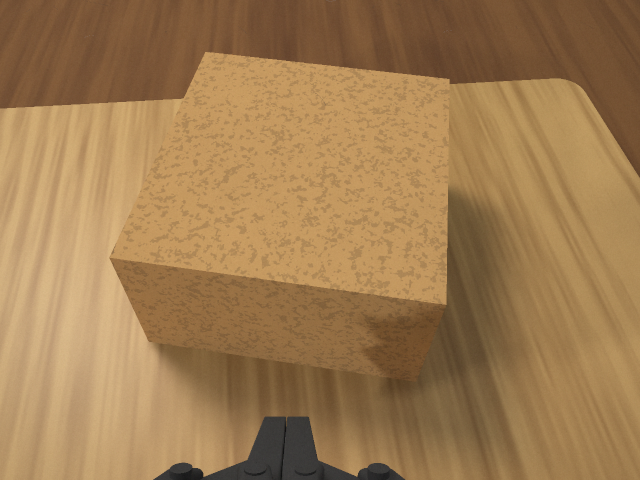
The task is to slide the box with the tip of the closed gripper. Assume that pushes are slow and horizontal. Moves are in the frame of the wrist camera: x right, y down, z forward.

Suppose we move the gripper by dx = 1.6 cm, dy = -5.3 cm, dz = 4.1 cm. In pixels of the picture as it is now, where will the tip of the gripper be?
(341, 252)

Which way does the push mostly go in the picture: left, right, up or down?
up

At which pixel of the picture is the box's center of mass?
(303, 206)

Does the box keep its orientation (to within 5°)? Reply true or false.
false

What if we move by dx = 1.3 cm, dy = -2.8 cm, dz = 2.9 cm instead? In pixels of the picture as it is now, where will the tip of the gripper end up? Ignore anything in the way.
(331, 331)
